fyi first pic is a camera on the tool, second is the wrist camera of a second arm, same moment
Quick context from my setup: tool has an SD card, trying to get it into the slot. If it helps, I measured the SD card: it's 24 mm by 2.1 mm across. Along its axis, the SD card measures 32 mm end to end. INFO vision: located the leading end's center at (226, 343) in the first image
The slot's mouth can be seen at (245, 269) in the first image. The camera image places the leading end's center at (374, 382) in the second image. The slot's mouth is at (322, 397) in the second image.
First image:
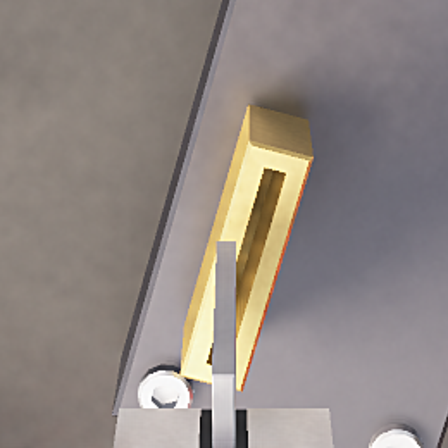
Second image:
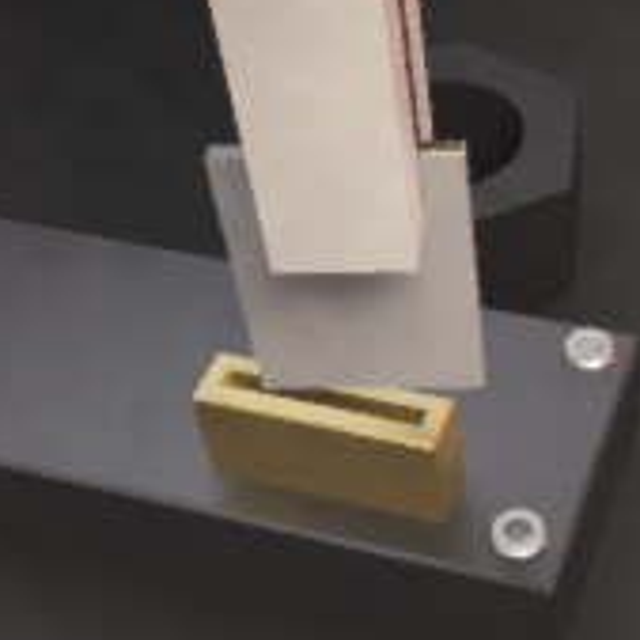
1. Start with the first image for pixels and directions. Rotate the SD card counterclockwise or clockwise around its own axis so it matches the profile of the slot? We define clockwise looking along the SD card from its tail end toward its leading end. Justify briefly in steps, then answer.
Across its leading end, its midline runs from (217, 343) to (236, 343)
Matched to the slot, that would run from (217, 340) to (235, 345)
So it's rolled about 16° counterclockwise
Final answer: Clockwise
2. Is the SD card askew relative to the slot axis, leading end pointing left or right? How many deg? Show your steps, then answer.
Leading end at (226, 343)
20 mm back along its center line: (224, 432)
If it were straight, that would be at (224, 432)
The difference has a component of 0.0 px right
At about 10.16 px/mm, that's 0.0 / 10.16 = 0.0 mm
Its tail end leans asin(0.0 / 20) = 0° that way
Final answer: 0°
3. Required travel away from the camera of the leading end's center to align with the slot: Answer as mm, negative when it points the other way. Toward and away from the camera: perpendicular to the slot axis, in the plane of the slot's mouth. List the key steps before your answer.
The first image: leading end at (226, 343), slot at (245, 269)
The second image: leading end at (374, 382), slot at (322, 397)
Let g be the gap along the axis, d the offset away from the first image's camera, and s the offset to the right in the first image
s ≈ -2.1 mm
In the first image it looks 7.9 mm out along the axis: 0.39 g + 0.92 d + 0.01 s = 7.9
In the second image it looks 0.4 mm out along the axis: 0.68 g - 0.2 d + 0.71 s = 0.4
Solving: g = 4.7 mm, d = 6.6 mm
Final answer: -6.6
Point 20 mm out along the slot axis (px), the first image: (246, 348)
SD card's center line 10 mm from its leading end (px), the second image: (363, 316)
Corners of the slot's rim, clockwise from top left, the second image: (227, 368), (429, 410), (421, 427), (218, 384)
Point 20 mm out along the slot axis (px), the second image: (294, 266)
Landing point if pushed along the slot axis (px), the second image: (379, 410)
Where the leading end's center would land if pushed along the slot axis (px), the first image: (226, 324)
